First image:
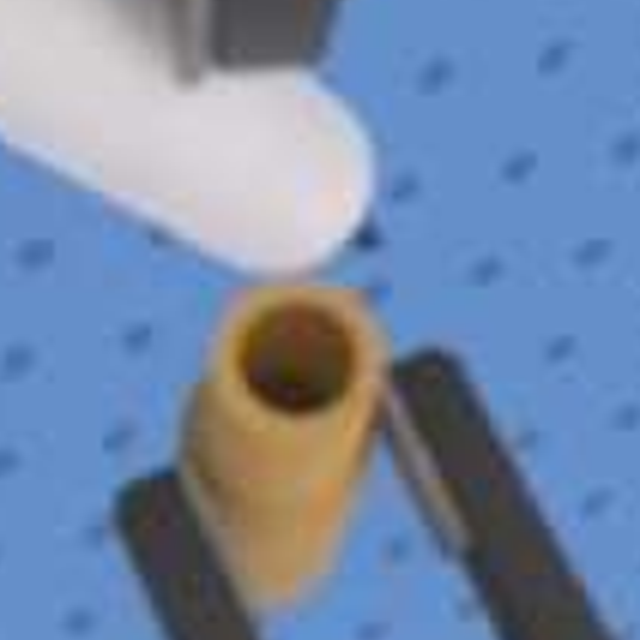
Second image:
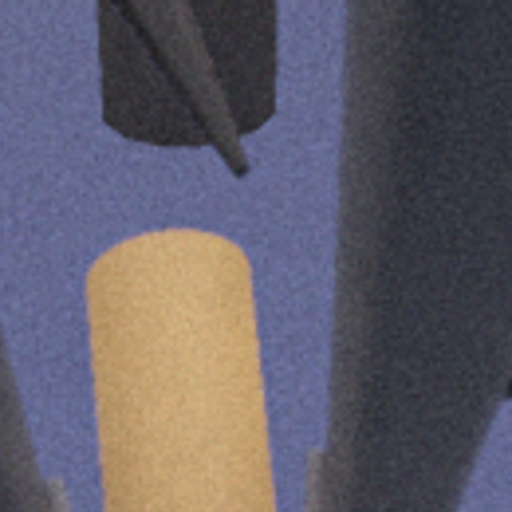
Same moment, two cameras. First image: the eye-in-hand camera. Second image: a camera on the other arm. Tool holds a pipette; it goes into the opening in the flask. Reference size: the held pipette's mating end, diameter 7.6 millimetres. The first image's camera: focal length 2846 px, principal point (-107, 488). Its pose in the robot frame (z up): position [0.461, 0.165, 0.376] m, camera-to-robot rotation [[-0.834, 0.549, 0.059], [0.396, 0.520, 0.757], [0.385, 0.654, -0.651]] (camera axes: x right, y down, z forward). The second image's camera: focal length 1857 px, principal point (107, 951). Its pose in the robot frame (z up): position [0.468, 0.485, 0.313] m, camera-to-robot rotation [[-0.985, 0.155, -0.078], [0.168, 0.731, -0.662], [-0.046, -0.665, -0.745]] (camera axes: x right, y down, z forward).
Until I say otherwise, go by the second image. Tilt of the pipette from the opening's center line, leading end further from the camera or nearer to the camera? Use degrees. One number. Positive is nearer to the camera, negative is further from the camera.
+2
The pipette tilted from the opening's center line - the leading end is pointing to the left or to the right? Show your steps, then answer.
Leading end at (242, 171)
10 mm back along its center line: (195, 84)
If it were straight, that would be at (231, 71)
The difference has a component of 37.0 px to the left
At about 11.48 px/mm, that's 37.0 / 11.48 = 3.2 mm
Its rear end leans asin(3.2 / 10) = 19° that way, so its leading end points to the right
So: Right
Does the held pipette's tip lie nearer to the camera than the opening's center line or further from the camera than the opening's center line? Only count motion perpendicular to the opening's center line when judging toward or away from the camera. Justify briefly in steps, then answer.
The second image: leading end at (242, 171), opening at (167, 279)
The first image: leading end at (372, 242), opening at (297, 359)
Let g be the gap along the axis, d the offset away from the second image's camera, and s the offset to the right in the second image
s ≈ 7.2 mm
In the second image it looks 8.0 mm out along the axis: 0.85 g - 0.53 d + 0.01 s = 8.0
In the first image it looks 10.0 mm out along the axis: 0.23 g + 0.76 d + 0.61 s = 10.0
Solving: g = 11.7 mm, d = 3.8 mm
So: Further
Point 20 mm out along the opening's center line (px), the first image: (314, 296)
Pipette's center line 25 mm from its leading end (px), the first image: (286, 184)
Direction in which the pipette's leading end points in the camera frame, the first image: [0.39, 0.08, 0.92]
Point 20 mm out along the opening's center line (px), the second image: (147, 70)
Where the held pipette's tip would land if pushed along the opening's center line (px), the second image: (255, 293)
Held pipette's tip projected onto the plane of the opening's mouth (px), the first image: (360, 281)
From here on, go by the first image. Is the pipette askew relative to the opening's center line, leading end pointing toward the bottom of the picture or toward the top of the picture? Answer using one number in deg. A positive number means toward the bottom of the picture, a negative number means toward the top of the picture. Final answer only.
-5
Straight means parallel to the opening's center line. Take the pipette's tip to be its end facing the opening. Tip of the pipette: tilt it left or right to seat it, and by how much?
Left by 18°
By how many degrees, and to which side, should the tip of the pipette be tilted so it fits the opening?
18° to the left
